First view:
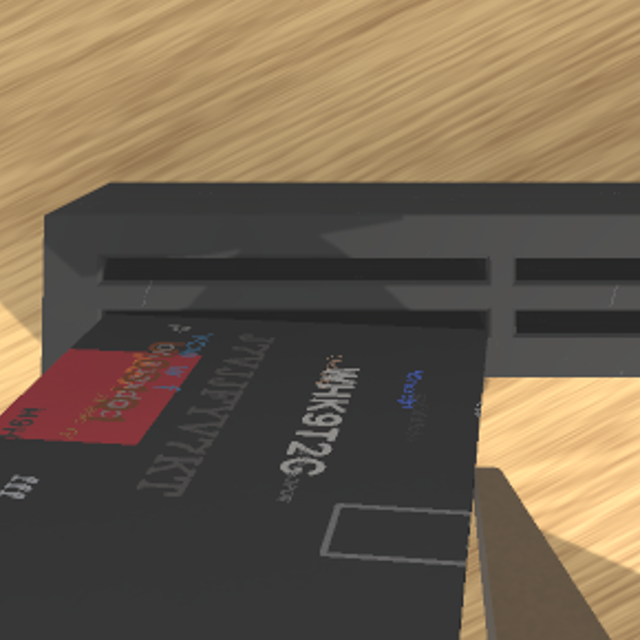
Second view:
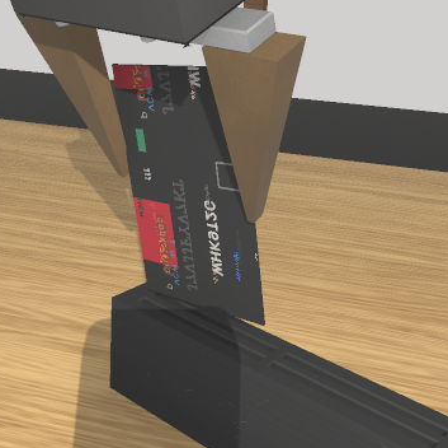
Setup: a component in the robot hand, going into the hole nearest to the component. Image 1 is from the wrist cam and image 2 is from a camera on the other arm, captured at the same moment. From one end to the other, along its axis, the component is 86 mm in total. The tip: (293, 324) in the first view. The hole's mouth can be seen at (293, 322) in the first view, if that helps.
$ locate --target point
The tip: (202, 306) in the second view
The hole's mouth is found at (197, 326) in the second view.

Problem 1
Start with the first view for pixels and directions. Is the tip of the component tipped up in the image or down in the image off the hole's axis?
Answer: up
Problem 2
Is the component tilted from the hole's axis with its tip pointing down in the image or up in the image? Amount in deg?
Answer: 7 deg up
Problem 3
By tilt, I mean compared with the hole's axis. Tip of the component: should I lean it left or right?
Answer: Left.
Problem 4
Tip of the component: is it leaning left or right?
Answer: Right.
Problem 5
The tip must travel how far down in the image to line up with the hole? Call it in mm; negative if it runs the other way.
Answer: 2
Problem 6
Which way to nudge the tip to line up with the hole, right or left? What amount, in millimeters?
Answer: 0 mm
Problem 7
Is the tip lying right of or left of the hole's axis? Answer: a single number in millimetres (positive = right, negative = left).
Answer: 0
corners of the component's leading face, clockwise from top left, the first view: (115, 314), (477, 328), (477, 335), (116, 320)
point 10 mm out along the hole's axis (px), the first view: (288, 340)
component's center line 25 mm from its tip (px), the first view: (249, 401)
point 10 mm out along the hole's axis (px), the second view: (199, 301)
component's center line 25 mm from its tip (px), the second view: (194, 242)
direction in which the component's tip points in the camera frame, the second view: [0.14, 0.92, 0.37]
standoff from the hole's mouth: 8 mm
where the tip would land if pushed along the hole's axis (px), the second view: (201, 325)
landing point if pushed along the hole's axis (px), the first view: (296, 311)
